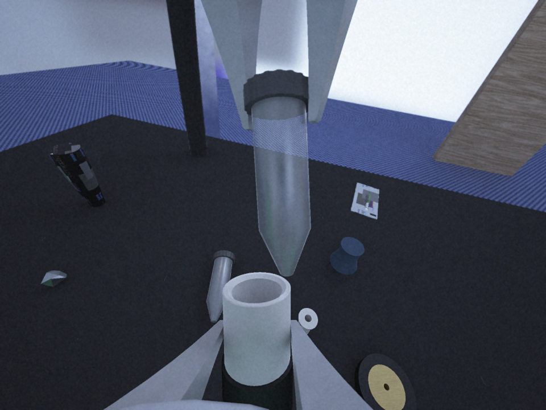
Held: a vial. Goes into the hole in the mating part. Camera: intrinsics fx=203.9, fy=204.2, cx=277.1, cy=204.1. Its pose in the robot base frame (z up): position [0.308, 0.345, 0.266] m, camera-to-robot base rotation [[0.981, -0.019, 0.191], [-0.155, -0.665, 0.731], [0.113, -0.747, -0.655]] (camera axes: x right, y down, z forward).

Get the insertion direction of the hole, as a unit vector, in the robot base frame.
[0.00, -0.59, -0.81]
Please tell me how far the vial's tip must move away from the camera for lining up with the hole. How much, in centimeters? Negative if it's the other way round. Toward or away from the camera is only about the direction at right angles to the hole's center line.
0.97
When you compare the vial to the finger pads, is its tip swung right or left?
Right
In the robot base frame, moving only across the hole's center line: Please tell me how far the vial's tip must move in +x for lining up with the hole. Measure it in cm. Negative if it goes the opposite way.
-1.33
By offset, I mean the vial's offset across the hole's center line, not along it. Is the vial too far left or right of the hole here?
right
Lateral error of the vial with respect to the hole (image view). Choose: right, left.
Right
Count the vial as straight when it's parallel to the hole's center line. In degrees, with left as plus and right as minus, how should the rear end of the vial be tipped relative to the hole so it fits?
-3°
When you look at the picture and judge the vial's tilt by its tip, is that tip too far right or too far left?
The tip is too far right.
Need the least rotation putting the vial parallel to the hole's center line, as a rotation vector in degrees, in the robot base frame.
[2, 2, -2]
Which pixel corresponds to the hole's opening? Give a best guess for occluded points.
[257, 286]
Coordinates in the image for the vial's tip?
[287, 273]
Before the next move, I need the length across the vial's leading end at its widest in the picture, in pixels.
13 px
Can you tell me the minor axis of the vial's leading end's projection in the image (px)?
5 px
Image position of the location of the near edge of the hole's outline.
[255, 300]
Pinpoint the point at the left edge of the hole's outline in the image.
[231, 286]
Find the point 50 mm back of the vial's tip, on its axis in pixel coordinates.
[281, 168]
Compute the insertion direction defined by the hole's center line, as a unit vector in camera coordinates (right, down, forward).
[0.00, 0.99, 0.10]
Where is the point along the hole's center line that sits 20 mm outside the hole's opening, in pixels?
[256, 249]
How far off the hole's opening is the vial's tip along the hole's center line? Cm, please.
1.12 cm
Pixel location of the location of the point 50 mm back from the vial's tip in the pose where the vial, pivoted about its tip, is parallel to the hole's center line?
[287, 168]
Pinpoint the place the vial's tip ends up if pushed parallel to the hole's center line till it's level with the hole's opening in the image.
[286, 295]
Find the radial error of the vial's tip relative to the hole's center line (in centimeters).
1.79 cm
